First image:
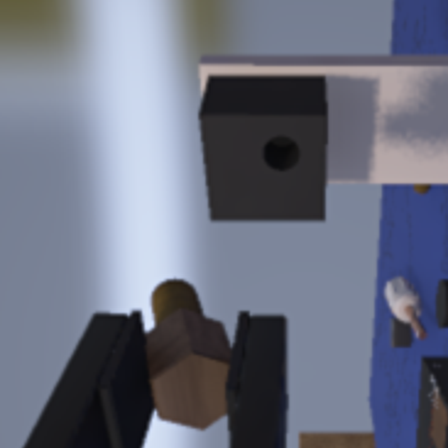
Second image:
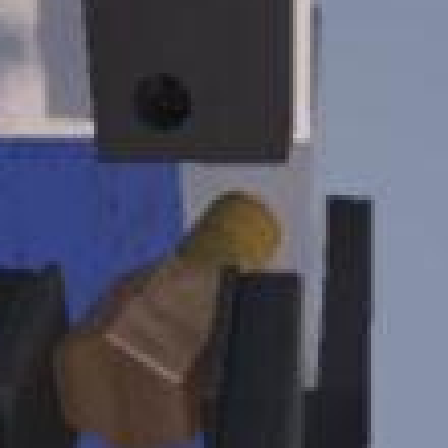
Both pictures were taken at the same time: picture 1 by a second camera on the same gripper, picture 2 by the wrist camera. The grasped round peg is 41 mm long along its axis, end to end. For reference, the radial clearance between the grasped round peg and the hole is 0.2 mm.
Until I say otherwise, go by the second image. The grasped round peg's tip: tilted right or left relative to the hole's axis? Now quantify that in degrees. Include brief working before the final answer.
Tip at (243, 227)
30 mm back along its center line: (156, 349)
If it were straight, that would be at (217, 311)
The difference has a component of 65.6 px left
At about 8.27 px/mm, that's 65.6 / 8.27 = 7.9 mm
Its tail end leans asin(7.9 / 30) = 15° that way, so its tip points right
Answer: Right, 15 deg

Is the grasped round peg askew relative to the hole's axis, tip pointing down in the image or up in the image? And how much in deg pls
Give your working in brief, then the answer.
Tip at (243, 227)
30 mm back along its center line: (156, 349)
If it were straight, that would be at (217, 311)
The difference has a component of 44.9 px down in the image
At about 7.58 px/mm, that's 44.9 / 7.58 = 5.9 mm
Its tail end leans asin(5.9 / 30) = 11° that way, so its tip points up in the image
Answer: Up, 11 deg

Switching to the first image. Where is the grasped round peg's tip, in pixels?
(174, 300)

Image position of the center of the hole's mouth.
(281, 153)

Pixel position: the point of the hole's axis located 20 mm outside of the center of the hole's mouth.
(279, 185)

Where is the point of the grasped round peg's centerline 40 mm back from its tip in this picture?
(197, 391)

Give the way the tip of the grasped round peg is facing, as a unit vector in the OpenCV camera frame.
[-0.27, -0.53, 0.81]

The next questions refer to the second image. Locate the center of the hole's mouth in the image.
(162, 102)

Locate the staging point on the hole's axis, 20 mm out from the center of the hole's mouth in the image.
(144, 127)

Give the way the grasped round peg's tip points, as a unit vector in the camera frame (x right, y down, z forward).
[0.29, -0.59, 0.75]

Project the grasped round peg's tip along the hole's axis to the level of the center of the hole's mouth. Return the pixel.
(280, 106)

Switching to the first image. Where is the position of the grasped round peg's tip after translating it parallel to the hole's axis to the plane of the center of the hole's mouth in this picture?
(205, 152)
